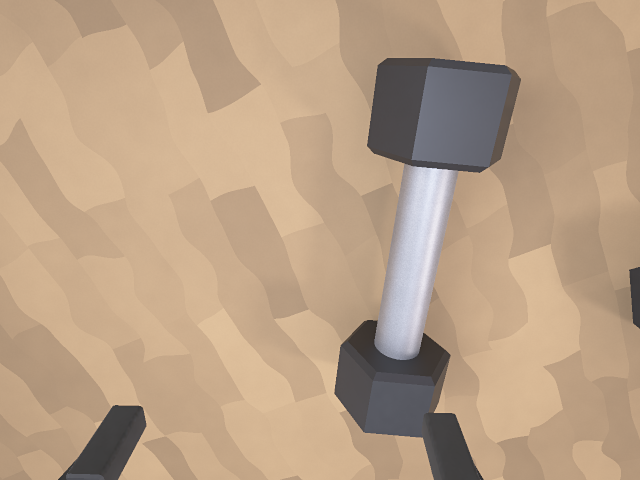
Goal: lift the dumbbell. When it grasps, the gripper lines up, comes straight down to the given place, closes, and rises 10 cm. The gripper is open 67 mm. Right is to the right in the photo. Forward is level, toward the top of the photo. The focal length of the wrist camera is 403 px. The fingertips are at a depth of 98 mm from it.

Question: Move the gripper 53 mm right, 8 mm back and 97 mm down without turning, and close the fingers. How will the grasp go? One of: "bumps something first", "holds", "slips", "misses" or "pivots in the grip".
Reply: slips

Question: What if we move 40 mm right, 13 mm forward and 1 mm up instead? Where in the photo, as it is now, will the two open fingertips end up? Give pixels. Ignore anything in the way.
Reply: (308, 377) and (605, 383)
